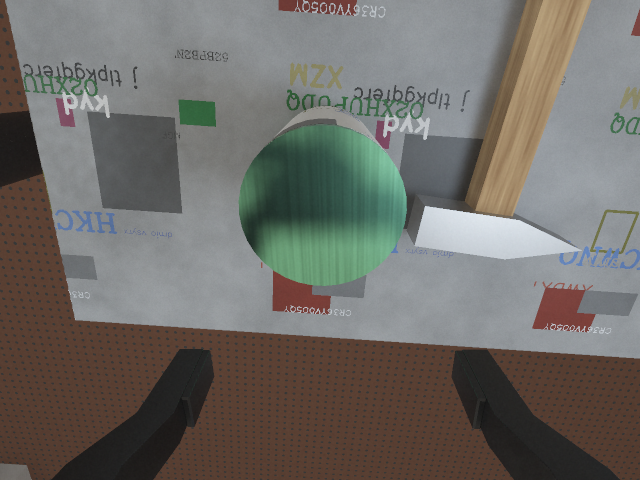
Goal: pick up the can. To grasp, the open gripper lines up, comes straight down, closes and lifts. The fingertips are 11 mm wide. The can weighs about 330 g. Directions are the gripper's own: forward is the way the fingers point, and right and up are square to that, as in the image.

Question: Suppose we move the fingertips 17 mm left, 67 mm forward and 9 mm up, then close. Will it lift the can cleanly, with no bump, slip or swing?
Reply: No.
